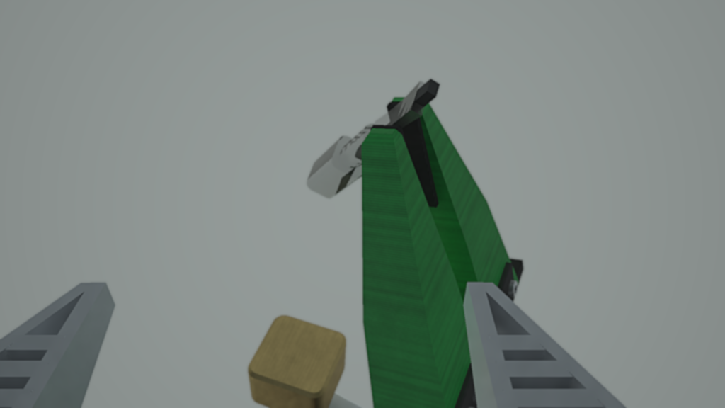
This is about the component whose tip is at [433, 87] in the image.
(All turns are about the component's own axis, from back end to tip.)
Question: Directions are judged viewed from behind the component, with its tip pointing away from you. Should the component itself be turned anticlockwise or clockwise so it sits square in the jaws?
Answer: anticlockwise
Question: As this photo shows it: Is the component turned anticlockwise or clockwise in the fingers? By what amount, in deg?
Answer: anticlockwise, 15°
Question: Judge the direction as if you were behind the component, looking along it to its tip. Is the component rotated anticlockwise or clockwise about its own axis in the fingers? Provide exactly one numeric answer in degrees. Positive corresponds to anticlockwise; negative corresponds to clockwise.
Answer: -15
